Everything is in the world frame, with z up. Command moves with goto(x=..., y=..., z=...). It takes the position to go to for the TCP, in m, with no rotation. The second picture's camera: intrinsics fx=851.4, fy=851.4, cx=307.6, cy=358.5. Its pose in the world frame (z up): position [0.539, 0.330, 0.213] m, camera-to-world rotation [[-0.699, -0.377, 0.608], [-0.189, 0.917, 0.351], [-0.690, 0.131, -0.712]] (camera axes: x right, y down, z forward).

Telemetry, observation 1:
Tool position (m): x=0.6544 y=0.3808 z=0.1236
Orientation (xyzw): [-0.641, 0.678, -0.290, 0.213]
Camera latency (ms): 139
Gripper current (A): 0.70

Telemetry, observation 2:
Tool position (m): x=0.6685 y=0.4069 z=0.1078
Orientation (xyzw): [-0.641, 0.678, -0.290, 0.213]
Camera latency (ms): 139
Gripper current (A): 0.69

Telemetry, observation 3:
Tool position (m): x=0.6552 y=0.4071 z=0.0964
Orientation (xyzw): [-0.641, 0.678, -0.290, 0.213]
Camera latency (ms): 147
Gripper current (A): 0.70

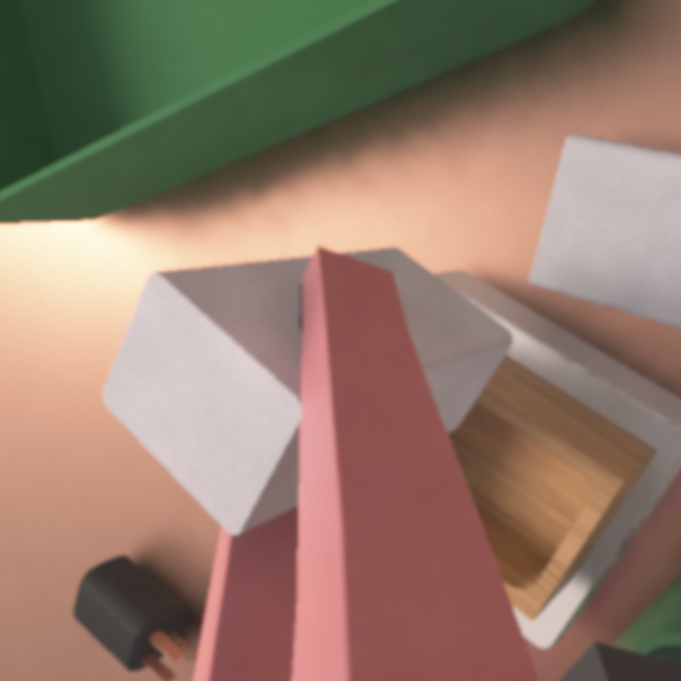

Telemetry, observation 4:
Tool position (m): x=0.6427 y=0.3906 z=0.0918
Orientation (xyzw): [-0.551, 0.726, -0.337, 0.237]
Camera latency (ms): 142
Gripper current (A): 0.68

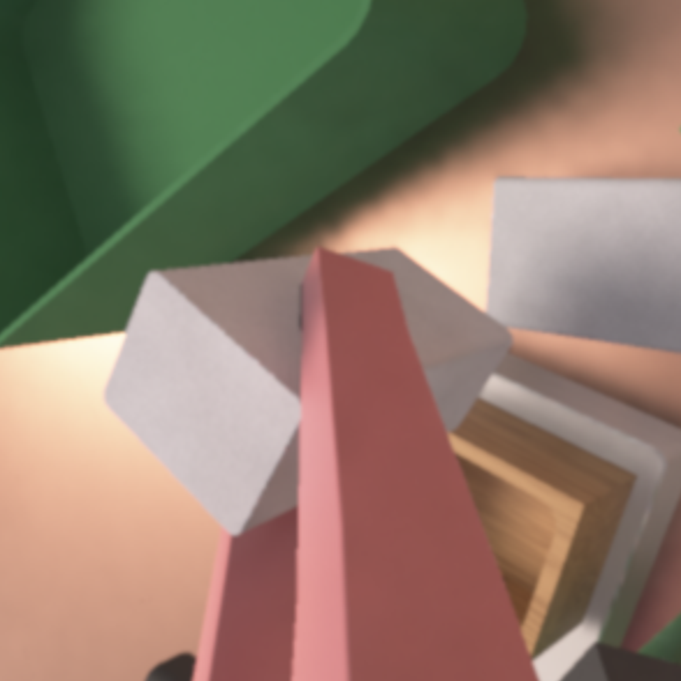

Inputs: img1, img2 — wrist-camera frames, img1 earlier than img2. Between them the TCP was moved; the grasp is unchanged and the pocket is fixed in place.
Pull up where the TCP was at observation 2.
x=0.6685 y=0.4069 z=0.1078
